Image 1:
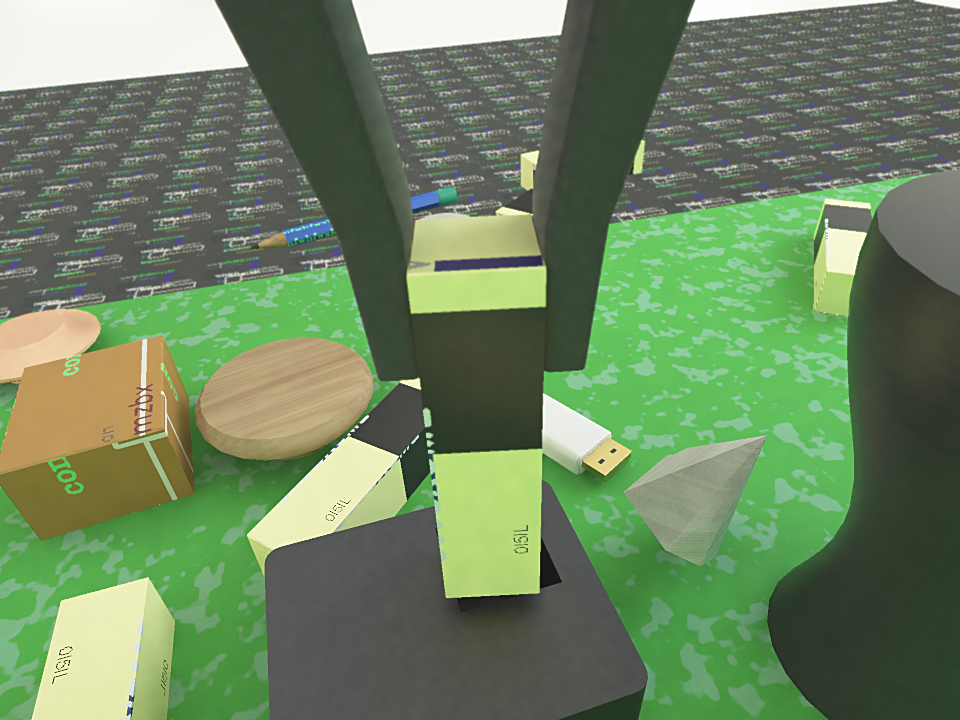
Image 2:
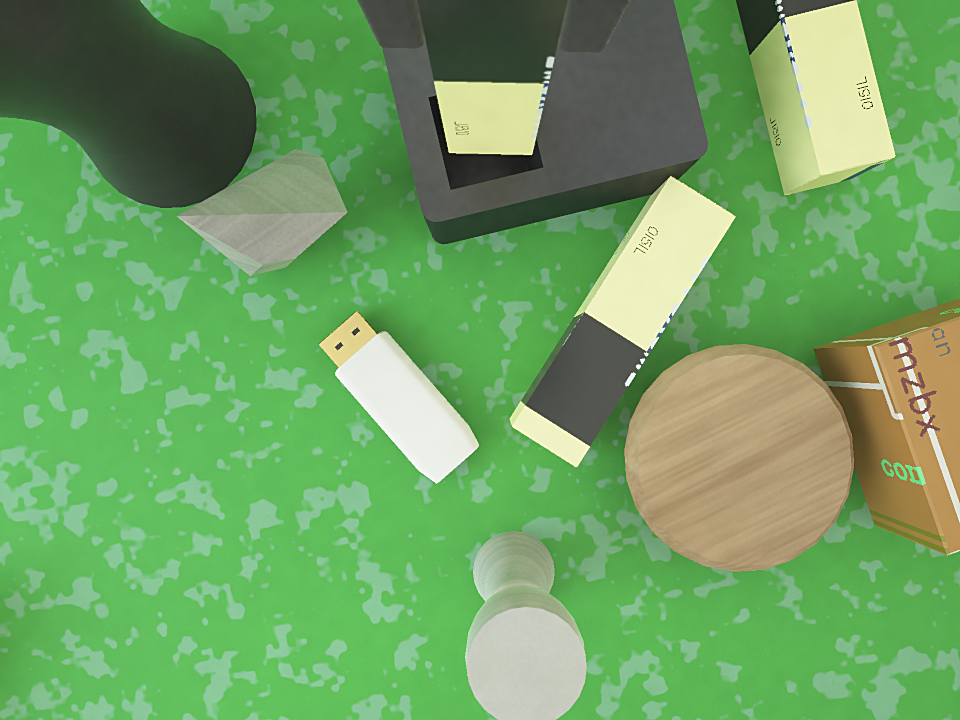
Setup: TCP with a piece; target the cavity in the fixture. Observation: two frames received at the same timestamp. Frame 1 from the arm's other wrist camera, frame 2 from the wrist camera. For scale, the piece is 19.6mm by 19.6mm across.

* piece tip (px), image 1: x=490, y=557
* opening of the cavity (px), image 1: x=495, y=554
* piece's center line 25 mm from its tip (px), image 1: x=486, y=477
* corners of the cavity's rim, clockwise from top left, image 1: x=435, y=528, x=525, y=503, x=562, y=582, x=460, y=612
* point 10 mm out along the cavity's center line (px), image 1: x=494, y=526
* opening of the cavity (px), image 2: x=485, y=132
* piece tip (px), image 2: x=491, y=112
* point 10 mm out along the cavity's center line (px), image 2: x=485, y=116
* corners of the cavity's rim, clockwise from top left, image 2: x=428, y=97, x=521, y=74, x=543, y=167, x=450, y=190
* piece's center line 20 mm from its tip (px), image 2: x=492, y=77
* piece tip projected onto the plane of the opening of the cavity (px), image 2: x=491, y=118
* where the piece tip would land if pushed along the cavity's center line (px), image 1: x=491, y=567

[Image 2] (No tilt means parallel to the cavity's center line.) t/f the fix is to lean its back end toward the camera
false

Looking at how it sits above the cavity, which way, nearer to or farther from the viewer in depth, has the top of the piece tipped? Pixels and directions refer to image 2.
Toward the viewer

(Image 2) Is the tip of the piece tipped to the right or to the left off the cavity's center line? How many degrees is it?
0 degrees

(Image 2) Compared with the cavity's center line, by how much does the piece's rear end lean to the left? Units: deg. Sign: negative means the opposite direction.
0

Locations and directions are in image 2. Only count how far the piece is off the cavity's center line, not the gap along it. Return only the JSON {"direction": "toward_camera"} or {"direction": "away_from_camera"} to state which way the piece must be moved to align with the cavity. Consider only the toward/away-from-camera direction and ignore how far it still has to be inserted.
{"direction": "toward_camera"}

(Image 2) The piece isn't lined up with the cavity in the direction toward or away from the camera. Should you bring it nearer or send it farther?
Nearer

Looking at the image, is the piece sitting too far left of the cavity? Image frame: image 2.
No

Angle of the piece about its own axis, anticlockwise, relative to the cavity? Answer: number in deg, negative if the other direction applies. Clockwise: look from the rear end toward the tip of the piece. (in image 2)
-15

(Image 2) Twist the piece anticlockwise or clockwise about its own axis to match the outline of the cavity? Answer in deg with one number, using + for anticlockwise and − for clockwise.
15

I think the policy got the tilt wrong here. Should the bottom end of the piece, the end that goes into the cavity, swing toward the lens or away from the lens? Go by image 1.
away

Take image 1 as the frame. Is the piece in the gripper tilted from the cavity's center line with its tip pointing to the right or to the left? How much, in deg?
0 degrees
